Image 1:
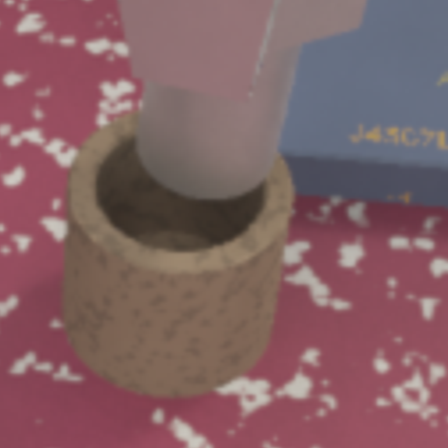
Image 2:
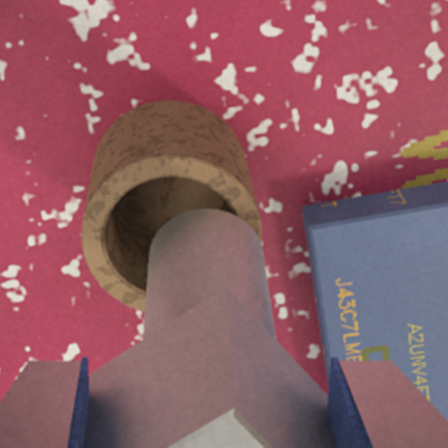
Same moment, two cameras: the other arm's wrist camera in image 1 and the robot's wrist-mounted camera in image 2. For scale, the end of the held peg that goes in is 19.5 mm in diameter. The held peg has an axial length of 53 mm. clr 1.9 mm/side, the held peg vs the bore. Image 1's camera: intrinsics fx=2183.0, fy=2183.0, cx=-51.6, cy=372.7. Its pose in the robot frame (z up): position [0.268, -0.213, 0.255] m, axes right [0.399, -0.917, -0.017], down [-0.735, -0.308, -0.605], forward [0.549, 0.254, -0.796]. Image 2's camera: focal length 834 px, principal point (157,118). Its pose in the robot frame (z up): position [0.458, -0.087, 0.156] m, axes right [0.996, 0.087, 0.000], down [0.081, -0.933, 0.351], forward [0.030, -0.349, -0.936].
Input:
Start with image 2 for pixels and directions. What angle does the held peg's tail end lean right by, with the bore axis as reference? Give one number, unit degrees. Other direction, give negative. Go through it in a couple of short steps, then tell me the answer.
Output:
Leading end at (206,258)
30 mm back along its center line: (210,379)
If it were straight, that would be at (218,369)
The difference has a component of 8.6 px left
At about 7.27 px/mm, that's 8.6 / 7.27 = 1.2 mm
Its tail end leans asin(1.2 / 30) = 2° that way, so its leading end points right
Final answer: -2
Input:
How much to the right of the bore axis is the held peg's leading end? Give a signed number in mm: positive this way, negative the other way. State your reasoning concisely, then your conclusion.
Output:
Leading end at (206,258), bore at (171,239)
Gap along the axis ≈ 2.8 mm
Pushed straight in, it lands at (205,250)
Its miss has a component of 32.7 px right
Scale that way ≈ 5.76 px/mm
Offset = 32.7 / 5.76 = 5.7 mm
Final answer: 5.7
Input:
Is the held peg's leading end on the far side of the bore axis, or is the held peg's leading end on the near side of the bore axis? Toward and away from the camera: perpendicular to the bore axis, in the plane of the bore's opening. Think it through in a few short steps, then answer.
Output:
Image 2: leading end at (206,258), bore at (171,239)
Image 1: leading end at (206,145), bore at (179,185)
Let g be the gap along the axis, d the offset away from image 2's camera, and s the offset to the right in image 2
s ≈ 5.7 mm
In image 2 it looks 3.3 mm out along the axis: 0.48 g + 0.88 d - 0.04 s = 3.3
In image 1 it looks 5.9 mm out along the axis: 0.67 g - 0.08 d + 0.73 s = 5.9
Solving: g = 2.9 mm, d = 2.4 mm
Final answer: far side
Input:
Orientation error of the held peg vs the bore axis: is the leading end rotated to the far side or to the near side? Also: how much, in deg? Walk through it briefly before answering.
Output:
If it were straight, the held peg would be seen about 30° from end-on
It's seen about 33° from end-on
Its tail end leans 33 - 30 = 3° to the far side, so its leading end points to the near side
Final answer: 3° to the near side
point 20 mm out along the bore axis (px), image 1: (189,83)
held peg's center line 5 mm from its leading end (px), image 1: (210,121)
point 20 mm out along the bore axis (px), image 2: (173,304)
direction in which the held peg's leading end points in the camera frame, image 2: [0.04, -0.41, 0.91]
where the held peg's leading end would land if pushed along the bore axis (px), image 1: (204,159)
